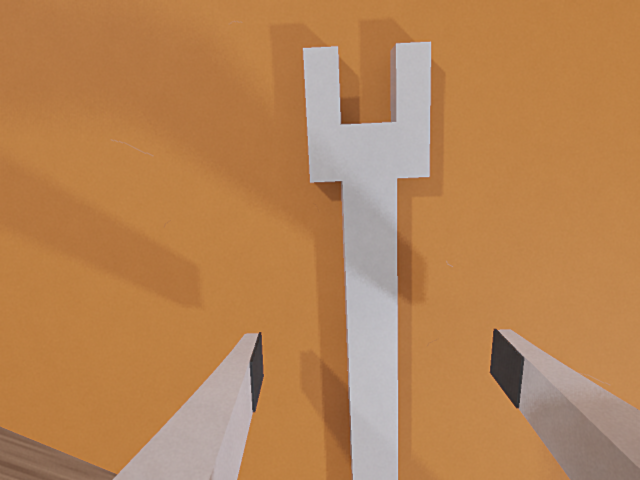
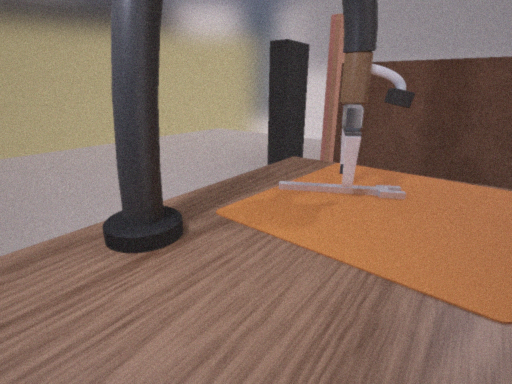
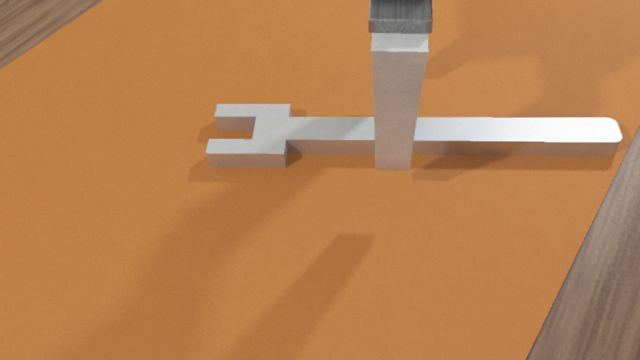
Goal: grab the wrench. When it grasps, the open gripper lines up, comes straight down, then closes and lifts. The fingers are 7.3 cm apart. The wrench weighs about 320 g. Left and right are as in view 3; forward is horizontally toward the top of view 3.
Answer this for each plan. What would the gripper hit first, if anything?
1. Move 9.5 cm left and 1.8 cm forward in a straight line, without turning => Nothing
